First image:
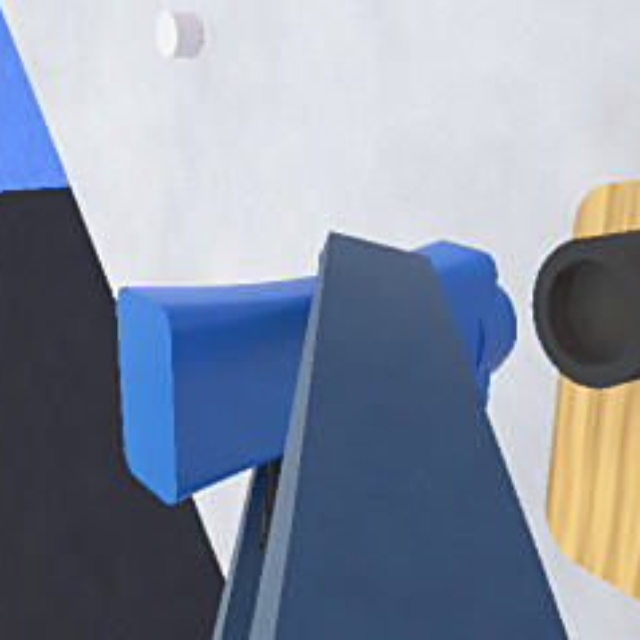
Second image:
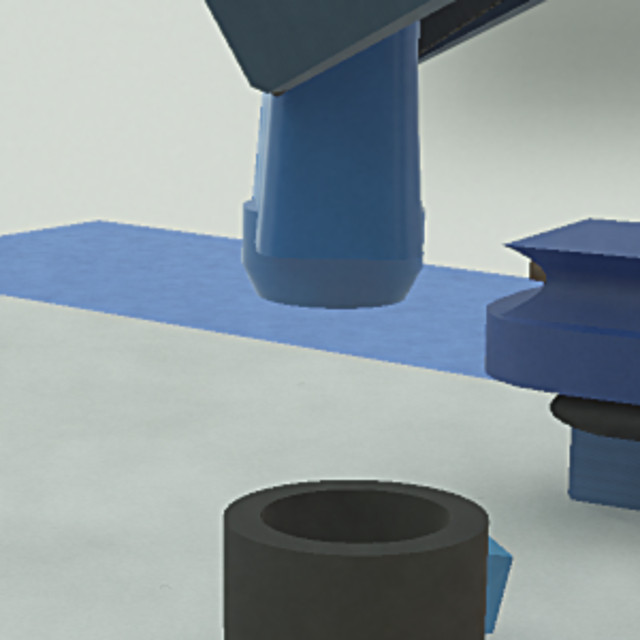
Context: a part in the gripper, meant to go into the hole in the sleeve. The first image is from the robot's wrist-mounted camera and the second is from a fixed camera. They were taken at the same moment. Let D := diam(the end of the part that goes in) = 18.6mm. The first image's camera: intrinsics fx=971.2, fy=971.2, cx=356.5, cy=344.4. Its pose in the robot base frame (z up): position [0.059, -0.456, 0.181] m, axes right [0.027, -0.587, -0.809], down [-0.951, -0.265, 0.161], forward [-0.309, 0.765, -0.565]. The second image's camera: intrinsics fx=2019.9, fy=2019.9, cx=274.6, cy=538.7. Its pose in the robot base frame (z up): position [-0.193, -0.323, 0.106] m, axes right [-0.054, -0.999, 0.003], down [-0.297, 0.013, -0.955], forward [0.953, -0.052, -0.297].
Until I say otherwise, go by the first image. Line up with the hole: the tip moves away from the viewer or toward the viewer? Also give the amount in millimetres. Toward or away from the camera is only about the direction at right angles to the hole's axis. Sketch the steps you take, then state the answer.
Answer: The first image: tip at (484, 321), hole at (587, 314)
The second image: tip at (331, 294), hole at (355, 515)
Let g be the gap along the axis, d the offset away from the first image's camera, and s the offset downward in the first image
s ≈ -2.4 mm
In the first image it looks 17.1 mm out along the axis: 0.67 g + 0.74 d + 0.01 s = 17.1
In the second image it looks 22.6 mm out along the axis: 0.96 g - 0.13 d - 0.25 s = 22.6
Solving: g = 23.2 mm, d = 2.1 mm
Answer: toward, 2.1 mm
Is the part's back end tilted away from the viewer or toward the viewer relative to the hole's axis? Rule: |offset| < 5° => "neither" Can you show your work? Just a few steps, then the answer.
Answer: If it were straight, the part would be seen about 48° from end-on
It's seen about 47° from end-on
Its back end leans 48 - 47 = 1° toward the viewer, so its tip points away from the viewer
Answer: neither
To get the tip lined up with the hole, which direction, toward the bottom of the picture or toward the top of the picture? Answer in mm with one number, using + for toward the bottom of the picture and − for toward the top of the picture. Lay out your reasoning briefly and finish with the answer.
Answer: Tip at (484, 321), hole at (587, 314)
Gap along the axis ≈ 23.3 mm
Pushed straight in, it lands at (577, 302)
Its miss has a component of 13.1 px toward the top of the picture
Scale that way ≈ 5.43 px/mm
Offset = 13.1 / 5.43 = 2.4 mm
Answer: 2.4
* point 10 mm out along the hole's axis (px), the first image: (549, 322)
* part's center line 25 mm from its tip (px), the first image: (369, 346)
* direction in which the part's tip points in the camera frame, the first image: [0.80, -0.17, 0.58]
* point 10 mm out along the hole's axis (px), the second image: (357, 423)
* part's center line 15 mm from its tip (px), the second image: (335, 146)
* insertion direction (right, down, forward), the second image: [0.00, 0.95, 0.30]
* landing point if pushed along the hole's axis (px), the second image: (328, 511)
